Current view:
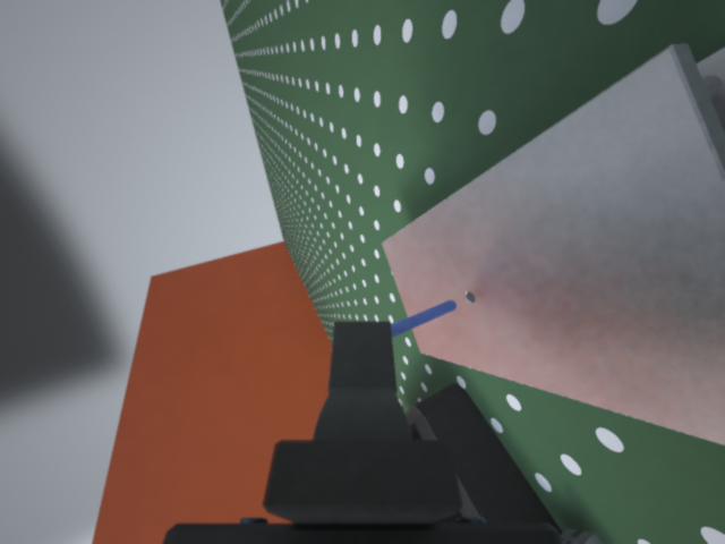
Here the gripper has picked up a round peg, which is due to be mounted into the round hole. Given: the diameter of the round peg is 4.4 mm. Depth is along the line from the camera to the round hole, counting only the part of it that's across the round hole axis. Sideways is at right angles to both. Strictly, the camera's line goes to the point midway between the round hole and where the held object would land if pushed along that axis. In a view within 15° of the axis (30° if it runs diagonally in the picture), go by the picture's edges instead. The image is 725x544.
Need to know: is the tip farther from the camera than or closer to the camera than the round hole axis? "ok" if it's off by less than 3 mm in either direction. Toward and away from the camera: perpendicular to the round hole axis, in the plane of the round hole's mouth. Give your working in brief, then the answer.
Tip at (455, 303), round hole at (470, 297)
Gap along the axis ≈ 7.8 mm
Pushed straight in, it lands at (470, 297)
Its miss has a component of 0.0 px closer to the camera
Scale that way ≈ 1.56 px/mm
Offset = 0.0 / 1.56 = 0.0 mm
So: ok
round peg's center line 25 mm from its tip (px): (401, 326)
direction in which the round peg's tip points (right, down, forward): [0.90, -0.30, 0.32]
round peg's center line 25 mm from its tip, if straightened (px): (401, 326)
